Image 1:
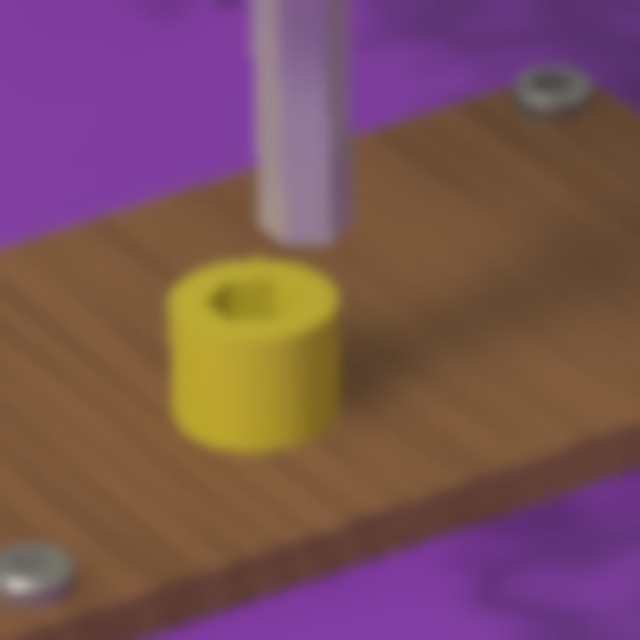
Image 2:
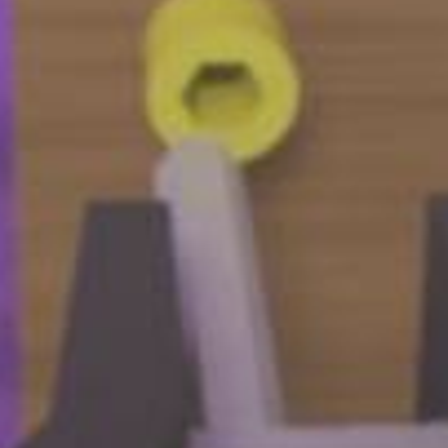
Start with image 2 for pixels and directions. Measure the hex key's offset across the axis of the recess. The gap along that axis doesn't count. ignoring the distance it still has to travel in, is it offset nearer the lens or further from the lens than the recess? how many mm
further from the lens, 3.2 mm
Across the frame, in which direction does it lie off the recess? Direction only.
left
